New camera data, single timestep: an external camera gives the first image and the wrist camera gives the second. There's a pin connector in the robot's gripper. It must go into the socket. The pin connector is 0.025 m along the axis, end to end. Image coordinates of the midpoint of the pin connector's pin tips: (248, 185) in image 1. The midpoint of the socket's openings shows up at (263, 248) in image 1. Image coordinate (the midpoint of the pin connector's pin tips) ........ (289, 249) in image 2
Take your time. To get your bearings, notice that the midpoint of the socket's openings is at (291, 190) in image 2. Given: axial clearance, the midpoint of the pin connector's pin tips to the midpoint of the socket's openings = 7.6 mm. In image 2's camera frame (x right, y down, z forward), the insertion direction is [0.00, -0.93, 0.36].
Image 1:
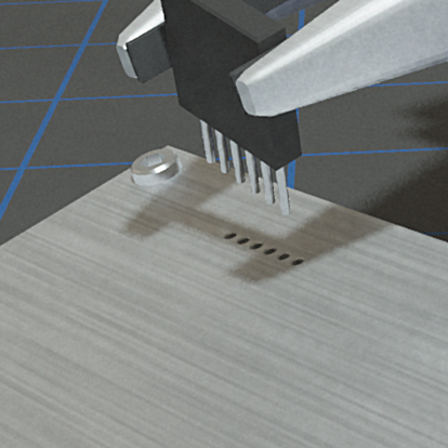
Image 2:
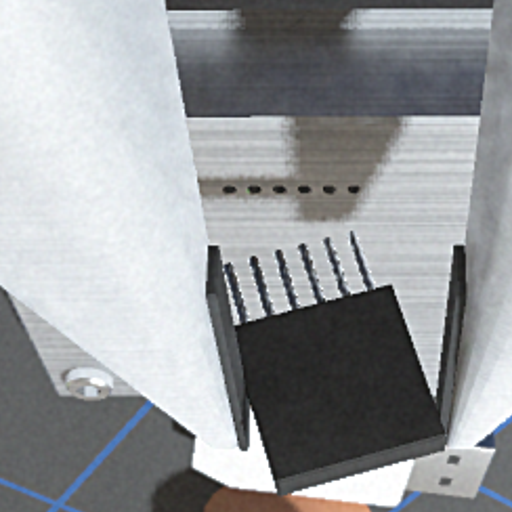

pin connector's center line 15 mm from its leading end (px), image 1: (231, 76)
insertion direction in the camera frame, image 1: [0.25, 0.83, 0.51]
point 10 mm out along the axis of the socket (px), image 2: (289, 275)
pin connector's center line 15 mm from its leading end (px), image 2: (332, 378)
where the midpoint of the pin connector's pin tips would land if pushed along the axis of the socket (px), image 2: (291, 185)
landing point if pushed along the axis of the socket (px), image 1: (269, 244)

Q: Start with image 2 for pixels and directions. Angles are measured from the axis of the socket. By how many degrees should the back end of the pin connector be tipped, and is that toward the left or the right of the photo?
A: 17°, toward the left.

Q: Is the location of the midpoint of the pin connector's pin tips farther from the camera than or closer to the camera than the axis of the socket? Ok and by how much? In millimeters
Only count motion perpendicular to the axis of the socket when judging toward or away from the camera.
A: 0.8 mm closer

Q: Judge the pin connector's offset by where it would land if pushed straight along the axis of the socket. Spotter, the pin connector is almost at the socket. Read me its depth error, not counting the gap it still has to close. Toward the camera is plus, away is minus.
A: +0.8 mm

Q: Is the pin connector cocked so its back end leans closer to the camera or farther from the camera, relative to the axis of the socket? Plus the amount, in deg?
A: 1° closer
